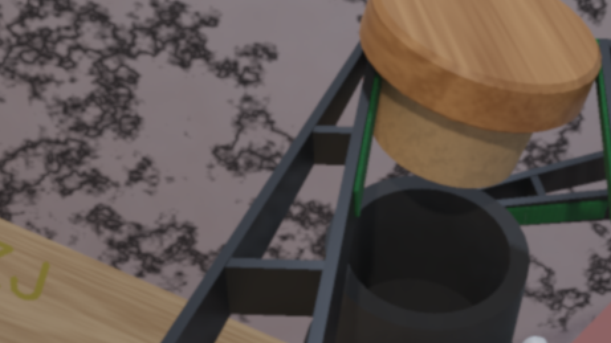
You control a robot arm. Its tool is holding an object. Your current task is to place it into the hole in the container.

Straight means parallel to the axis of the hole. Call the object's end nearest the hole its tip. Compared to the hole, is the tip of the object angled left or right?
Left.

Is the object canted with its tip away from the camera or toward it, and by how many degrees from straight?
Tip toward the camera, 8.0°

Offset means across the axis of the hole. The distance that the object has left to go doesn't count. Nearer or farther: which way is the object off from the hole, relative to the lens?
Farther

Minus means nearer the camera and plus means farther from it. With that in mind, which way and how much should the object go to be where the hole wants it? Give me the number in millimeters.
-11.1 mm

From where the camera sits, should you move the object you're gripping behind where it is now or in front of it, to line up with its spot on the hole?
In front
